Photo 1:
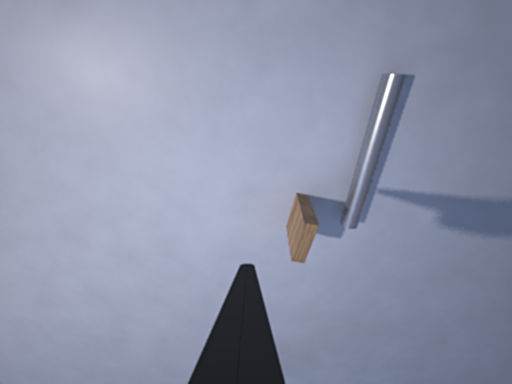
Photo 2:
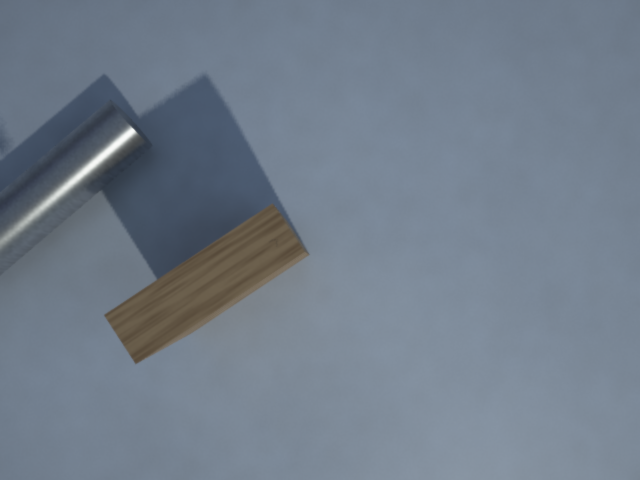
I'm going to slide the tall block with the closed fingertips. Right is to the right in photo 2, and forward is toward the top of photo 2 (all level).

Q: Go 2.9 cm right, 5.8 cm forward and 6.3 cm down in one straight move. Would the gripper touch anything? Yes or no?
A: No
